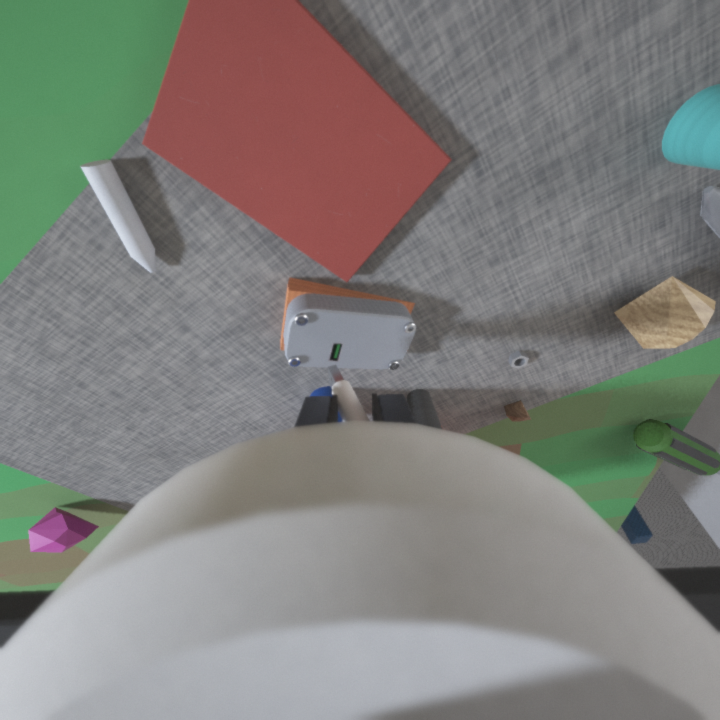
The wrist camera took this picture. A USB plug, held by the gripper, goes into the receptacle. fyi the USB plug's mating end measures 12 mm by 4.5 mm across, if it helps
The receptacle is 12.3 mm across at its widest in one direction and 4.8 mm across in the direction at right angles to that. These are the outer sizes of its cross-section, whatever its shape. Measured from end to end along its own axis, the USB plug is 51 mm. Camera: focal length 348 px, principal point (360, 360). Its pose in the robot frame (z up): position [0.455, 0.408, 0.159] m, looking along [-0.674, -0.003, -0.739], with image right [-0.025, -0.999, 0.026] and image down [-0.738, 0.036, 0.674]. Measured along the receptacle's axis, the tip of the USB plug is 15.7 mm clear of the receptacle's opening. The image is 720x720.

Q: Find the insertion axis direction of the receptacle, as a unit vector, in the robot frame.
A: [0.05, 0.17, -0.98]
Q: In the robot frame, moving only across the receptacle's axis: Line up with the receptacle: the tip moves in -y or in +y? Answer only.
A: -y
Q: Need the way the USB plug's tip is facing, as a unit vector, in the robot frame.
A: [-0.01, 0.35, -0.94]
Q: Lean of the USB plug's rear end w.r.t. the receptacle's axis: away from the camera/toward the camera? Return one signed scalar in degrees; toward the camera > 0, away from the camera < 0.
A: 3
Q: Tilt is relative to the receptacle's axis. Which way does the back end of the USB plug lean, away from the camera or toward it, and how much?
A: Toward the camera, 3 degrees.
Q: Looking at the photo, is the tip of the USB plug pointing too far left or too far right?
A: It's pointing too far left.
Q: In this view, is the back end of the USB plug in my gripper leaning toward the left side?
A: No
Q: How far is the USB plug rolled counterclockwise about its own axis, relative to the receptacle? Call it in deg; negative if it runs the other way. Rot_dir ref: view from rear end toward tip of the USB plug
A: 14
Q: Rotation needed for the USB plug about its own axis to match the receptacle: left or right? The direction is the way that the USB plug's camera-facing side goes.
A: Right
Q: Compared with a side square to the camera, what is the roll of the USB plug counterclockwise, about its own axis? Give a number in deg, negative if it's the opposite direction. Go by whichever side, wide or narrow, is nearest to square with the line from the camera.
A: -15
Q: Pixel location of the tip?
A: (332, 374)
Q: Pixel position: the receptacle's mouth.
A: (335, 352)
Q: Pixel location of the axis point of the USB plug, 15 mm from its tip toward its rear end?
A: (343, 395)
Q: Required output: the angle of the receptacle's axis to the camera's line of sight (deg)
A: 44°
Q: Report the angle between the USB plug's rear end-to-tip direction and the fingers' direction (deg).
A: 33°
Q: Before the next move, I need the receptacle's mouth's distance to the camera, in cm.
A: 18.4 cm
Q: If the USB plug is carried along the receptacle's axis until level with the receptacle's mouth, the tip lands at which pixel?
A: (328, 352)
